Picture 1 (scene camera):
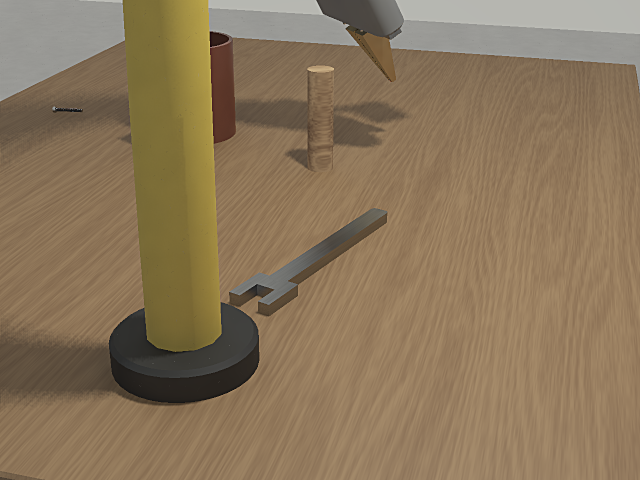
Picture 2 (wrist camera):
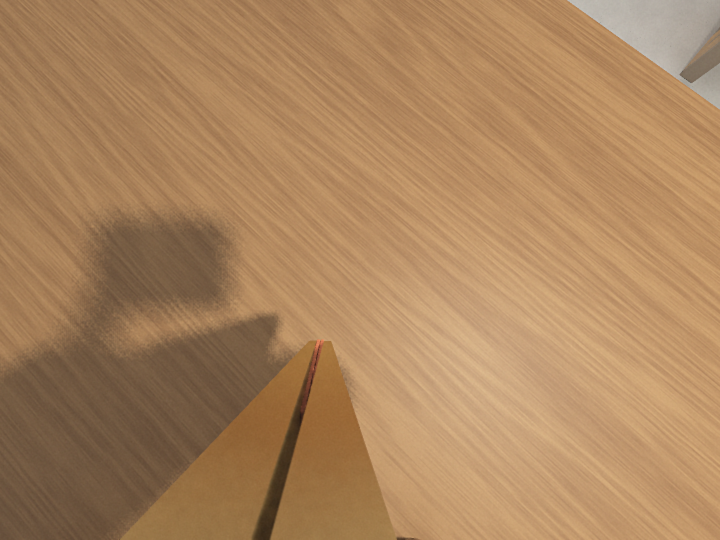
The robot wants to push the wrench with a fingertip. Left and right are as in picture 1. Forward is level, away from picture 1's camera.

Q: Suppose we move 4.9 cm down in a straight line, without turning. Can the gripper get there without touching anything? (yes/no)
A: yes
